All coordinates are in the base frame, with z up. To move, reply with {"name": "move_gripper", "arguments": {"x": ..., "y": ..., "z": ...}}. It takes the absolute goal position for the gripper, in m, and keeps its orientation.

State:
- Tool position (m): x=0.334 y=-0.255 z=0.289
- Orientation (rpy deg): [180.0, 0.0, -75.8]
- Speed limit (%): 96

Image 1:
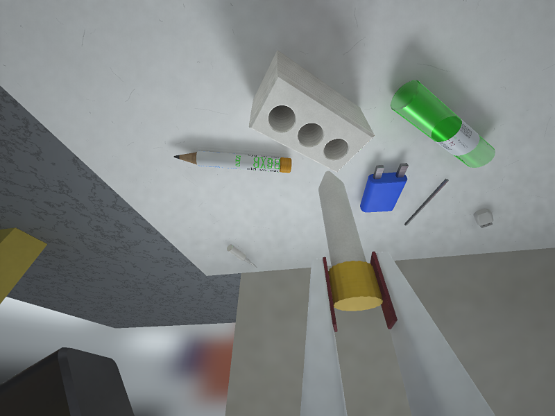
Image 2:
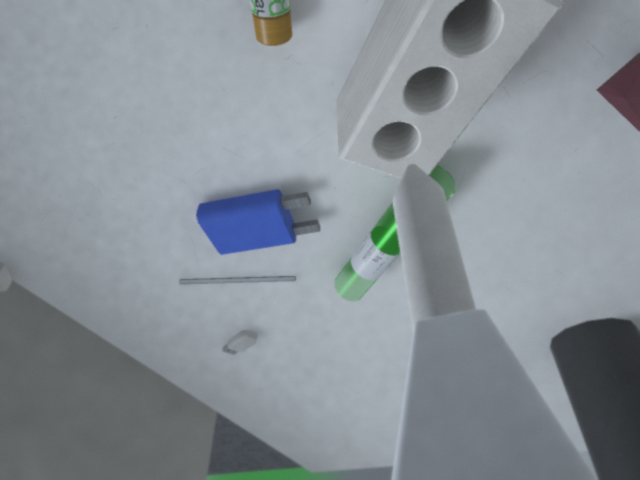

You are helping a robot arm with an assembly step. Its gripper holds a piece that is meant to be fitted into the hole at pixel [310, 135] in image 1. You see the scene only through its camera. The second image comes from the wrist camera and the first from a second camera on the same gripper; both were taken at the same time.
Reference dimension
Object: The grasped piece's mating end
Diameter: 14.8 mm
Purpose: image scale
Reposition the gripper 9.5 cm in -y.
{"name": "move_gripper", "arguments": {"x": 0.334, "y": -0.350, "z": 0.289}}

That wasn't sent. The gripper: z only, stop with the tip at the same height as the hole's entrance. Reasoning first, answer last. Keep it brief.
Now at x=0.334 y=-0.255 z=0.289
Move by x=0.000 y=0.000 z=-0.027
x: 0.334 + 0.000 = 0.334
y: -0.255 + 0.000 = -0.255
z: 0.289 - 0.027 = 0.262
Final answer: {"name": "move_gripper", "arguments": {"x": 0.334, "y": -0.255, "z": 0.262}}
